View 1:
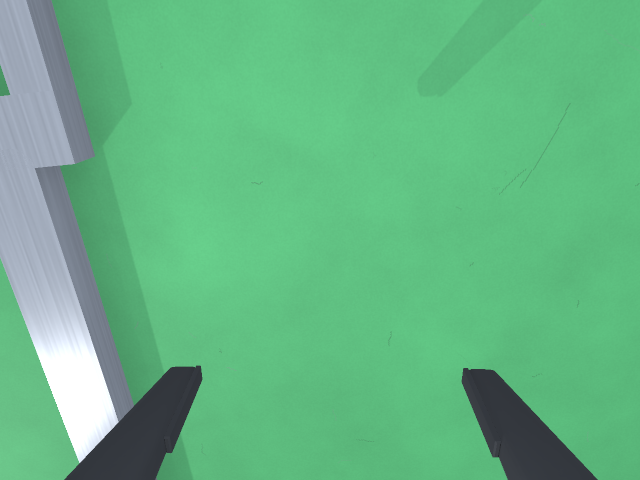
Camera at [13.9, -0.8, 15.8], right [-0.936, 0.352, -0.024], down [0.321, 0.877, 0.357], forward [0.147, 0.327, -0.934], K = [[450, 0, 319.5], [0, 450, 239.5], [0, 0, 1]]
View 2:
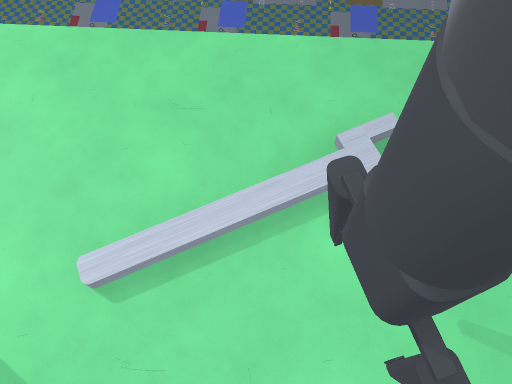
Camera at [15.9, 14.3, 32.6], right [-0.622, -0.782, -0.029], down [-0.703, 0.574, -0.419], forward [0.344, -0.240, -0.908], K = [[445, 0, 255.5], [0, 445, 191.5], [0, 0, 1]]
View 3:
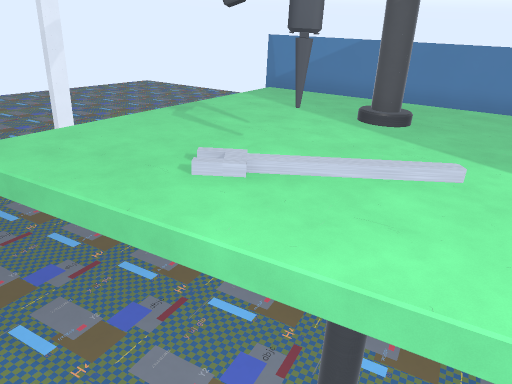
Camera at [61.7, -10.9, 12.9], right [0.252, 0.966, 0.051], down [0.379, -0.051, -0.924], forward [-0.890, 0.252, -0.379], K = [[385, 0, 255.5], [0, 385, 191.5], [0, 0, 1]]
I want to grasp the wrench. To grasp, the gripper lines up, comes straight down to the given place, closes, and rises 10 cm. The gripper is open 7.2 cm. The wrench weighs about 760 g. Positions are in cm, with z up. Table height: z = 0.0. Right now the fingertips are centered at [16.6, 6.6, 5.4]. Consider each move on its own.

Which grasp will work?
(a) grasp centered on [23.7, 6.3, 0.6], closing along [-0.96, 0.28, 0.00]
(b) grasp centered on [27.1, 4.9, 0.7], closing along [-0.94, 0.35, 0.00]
(b)

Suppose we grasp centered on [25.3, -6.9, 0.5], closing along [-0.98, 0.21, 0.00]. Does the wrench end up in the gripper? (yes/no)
no

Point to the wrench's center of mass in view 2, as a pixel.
[268, 197]

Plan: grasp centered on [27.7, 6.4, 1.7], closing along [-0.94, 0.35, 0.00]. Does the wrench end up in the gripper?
No

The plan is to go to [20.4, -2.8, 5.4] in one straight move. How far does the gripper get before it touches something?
All the way

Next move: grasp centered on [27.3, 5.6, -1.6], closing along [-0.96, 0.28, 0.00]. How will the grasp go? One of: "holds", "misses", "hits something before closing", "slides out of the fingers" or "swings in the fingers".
hits something before closing

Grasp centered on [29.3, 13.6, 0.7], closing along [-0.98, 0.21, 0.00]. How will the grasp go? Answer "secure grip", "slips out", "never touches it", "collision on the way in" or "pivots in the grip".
pivots in the grip
